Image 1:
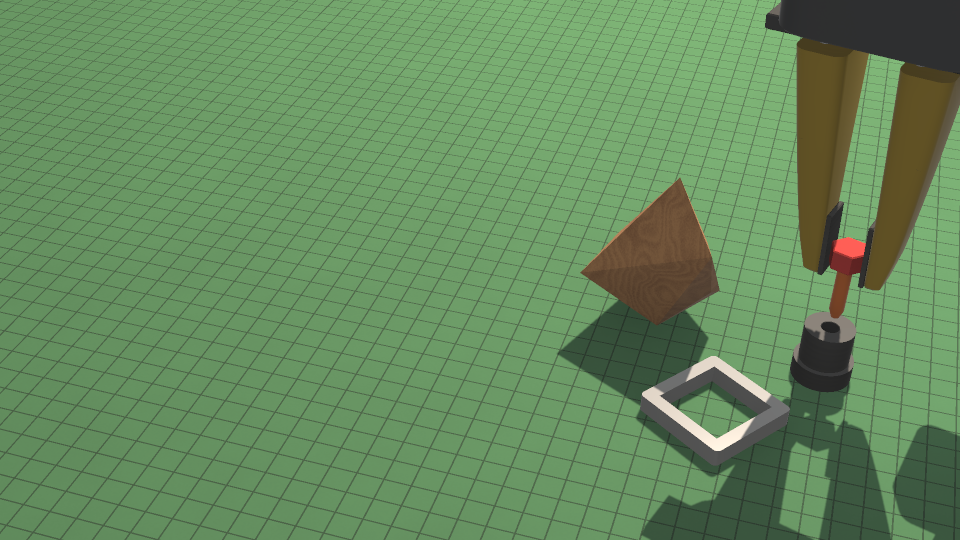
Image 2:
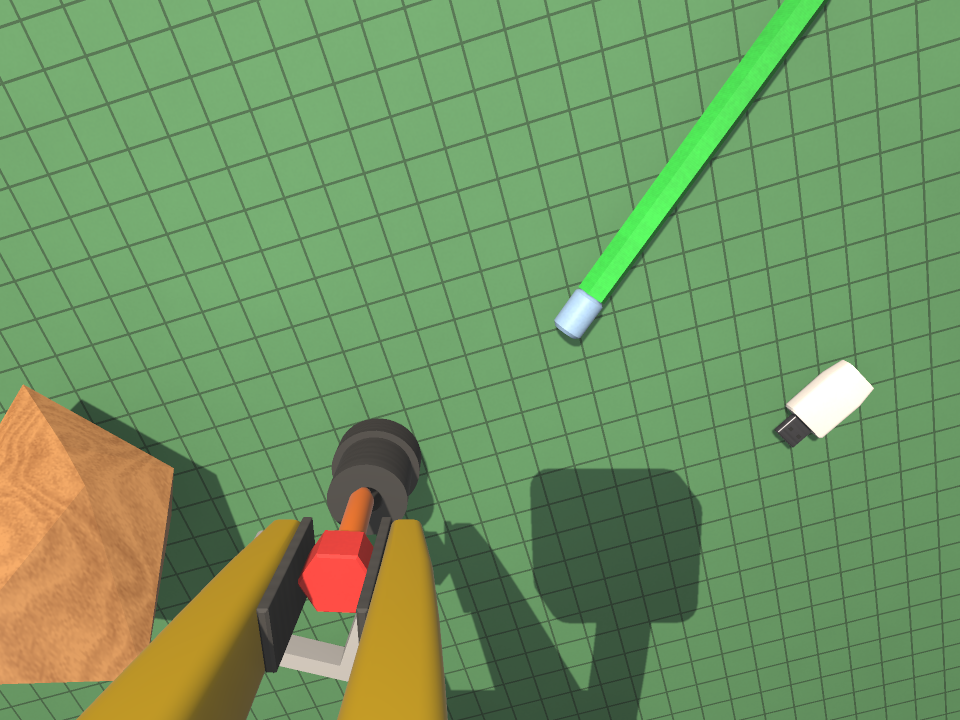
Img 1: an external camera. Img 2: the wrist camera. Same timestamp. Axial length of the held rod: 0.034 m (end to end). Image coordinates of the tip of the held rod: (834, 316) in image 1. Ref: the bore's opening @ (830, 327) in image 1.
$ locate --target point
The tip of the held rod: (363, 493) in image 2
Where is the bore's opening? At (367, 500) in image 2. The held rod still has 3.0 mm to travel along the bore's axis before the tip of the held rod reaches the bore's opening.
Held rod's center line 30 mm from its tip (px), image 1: (848, 254)
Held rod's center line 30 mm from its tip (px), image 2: (340, 573)
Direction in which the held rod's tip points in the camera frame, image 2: [-0.03, -0.31, 0.95]
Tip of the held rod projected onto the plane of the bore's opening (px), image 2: (365, 486)
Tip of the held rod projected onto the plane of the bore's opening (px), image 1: (833, 322)

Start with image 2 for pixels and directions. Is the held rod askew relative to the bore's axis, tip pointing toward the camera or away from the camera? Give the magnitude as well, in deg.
0 degrees

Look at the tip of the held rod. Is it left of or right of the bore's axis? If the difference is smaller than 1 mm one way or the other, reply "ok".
Left

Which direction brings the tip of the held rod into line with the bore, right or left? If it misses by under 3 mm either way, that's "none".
none

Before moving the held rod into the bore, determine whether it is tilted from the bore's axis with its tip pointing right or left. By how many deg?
0 degrees

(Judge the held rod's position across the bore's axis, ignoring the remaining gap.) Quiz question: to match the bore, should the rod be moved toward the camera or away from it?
Away from it

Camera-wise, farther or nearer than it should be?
Nearer
